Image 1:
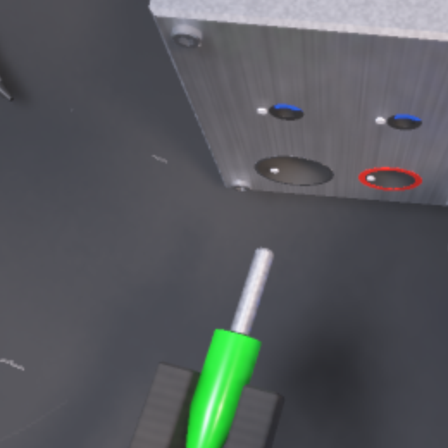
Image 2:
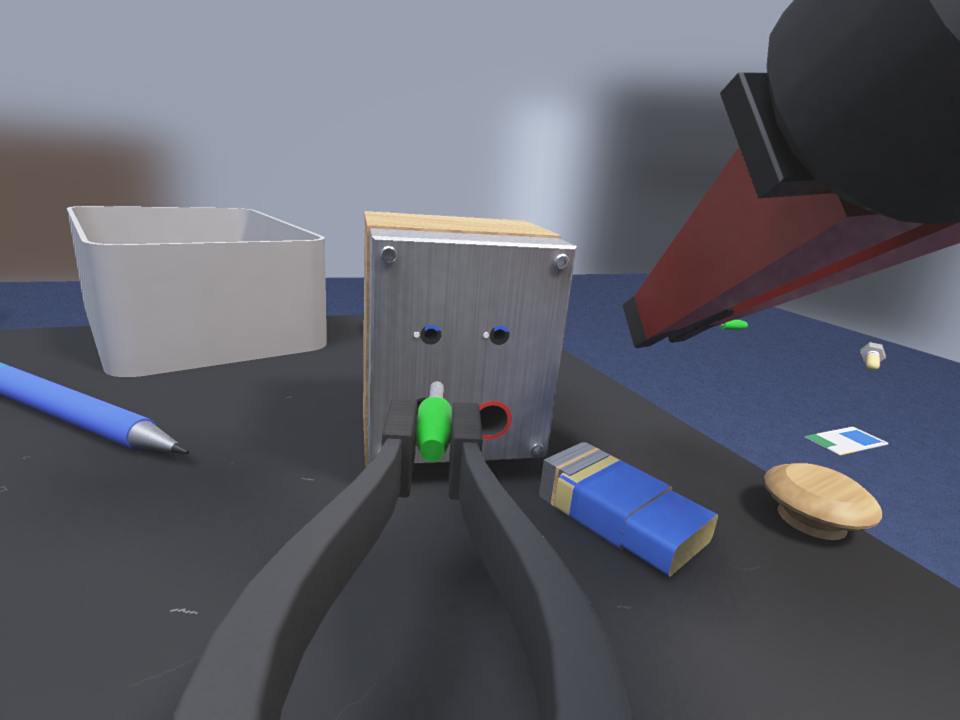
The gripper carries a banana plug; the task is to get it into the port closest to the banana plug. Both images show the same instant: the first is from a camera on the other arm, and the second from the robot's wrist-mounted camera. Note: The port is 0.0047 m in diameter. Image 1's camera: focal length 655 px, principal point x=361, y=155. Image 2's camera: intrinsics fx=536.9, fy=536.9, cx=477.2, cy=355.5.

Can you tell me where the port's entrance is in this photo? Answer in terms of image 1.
x=286, y=112
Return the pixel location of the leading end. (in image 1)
x=265, y=250
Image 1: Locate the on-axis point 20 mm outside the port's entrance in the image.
x=274, y=200
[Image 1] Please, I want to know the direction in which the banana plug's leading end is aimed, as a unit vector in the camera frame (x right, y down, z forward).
[0.24, -0.89, 0.38]
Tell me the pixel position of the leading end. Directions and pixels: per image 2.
x=437, y=386
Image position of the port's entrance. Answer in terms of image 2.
x=431, y=334
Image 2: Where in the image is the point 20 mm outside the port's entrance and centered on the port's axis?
x=439, y=354
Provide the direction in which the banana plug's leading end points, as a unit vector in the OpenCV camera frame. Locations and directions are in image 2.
[-0.04, -0.34, 0.94]
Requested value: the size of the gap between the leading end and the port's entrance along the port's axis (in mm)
28.3 mm
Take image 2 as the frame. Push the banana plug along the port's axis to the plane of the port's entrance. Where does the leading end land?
x=425, y=355
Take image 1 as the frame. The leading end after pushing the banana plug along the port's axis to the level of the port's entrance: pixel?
x=281, y=127
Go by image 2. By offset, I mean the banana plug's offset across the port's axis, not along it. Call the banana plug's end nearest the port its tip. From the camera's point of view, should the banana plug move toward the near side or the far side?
Toward the near side.
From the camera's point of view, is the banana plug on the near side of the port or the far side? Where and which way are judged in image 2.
The far side.
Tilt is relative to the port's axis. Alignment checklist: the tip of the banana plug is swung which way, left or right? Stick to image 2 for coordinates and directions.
right
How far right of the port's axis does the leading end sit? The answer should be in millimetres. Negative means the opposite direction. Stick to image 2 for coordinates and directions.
-4.4
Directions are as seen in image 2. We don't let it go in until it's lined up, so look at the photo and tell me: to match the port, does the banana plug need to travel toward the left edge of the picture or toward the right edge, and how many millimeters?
Toward the right edge, 4.4 mm
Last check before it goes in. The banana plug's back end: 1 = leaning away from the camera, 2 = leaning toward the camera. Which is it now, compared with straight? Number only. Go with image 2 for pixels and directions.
2
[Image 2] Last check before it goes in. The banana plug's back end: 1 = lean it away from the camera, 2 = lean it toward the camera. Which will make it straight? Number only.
1
